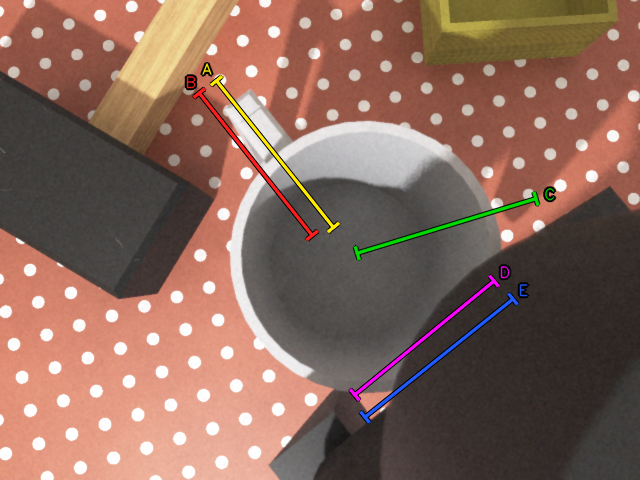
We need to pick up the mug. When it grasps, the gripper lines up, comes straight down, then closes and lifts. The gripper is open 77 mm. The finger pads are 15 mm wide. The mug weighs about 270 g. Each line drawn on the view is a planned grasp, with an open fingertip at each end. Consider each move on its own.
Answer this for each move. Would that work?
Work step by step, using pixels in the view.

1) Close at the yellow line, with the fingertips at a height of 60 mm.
Open fingertips: (216, 80) and (333, 227)
Way in: clear.
The fingers overlap it by 41 mm from their tips.
Width at the pads: 32 mm
Once gripped, the pads press on it about 5° from head-on.
Weight: about 270 g
Center of mass: (345, 248), 48 mm horizontally from the middle of where it's gripped
The pads can hold that.
Answer: Yes.

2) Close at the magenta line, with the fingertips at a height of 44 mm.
Open fingertips: (354, 394) and (493, 281)
Way in: clear.
The fingers overlap it by 57 mm from their tips.
They meet a corner or a slope.
That's too steep for friction to hold.
Answer: No.
